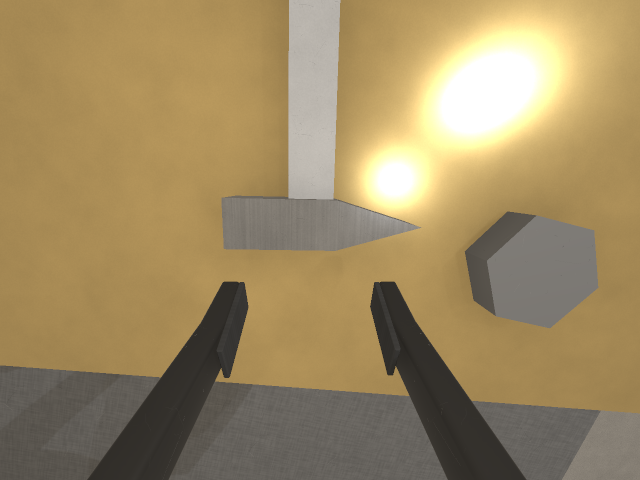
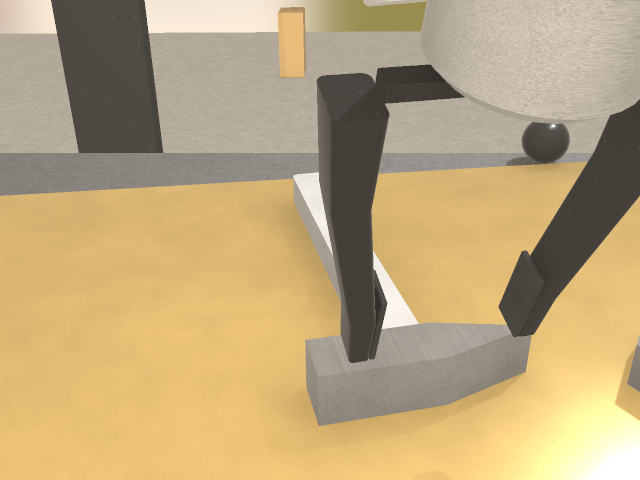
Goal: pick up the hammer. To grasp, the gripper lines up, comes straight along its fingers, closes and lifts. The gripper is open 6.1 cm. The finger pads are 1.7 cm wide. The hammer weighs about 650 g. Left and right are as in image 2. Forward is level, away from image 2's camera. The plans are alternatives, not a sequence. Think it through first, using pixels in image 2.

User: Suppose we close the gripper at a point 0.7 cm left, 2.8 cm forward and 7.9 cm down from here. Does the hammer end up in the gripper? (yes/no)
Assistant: Open fingertips: (349, 438) and (462, 418)
Their height above the table: -2.4 cm
Way in: a finger hits the hammer at (357, 371).
Answer: no

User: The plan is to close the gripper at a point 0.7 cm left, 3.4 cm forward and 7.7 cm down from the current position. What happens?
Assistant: Open fingertips: (347, 428) and (459, 408)
Their height above the table: -2.2 cm
Way in: a finger hits the hammer at (358, 371).
Answer: A finger hits the hammer on the way in.
